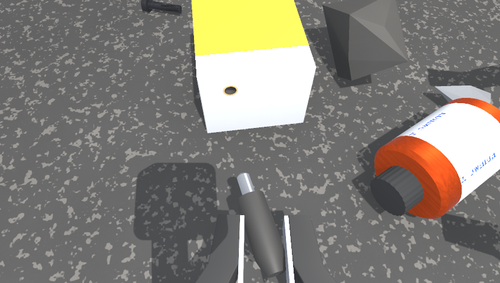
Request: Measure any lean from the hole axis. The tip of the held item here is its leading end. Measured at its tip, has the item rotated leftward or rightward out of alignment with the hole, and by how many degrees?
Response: Leftward, 10°
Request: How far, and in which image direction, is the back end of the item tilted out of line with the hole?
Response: 10° to the right
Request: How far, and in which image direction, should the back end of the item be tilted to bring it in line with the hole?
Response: 10° to the left
